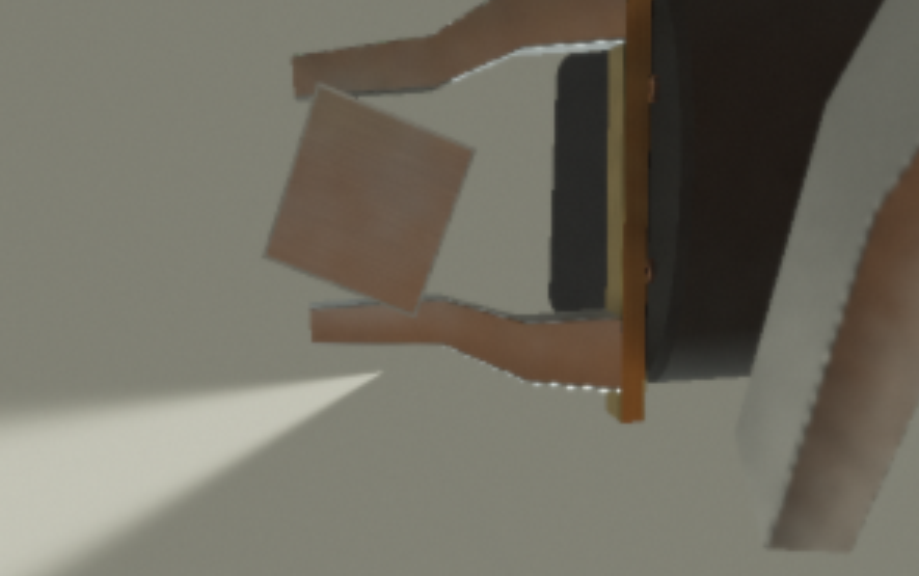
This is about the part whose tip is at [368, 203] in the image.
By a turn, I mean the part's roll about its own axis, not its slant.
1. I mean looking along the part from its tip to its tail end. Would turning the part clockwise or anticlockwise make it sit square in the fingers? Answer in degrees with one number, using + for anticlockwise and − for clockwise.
24
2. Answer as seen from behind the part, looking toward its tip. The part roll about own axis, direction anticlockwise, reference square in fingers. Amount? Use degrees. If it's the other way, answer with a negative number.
24
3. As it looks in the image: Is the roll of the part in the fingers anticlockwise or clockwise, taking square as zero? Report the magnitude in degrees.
Clockwise, 24°
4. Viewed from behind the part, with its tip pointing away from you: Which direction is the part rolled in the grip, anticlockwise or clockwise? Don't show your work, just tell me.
Anticlockwise
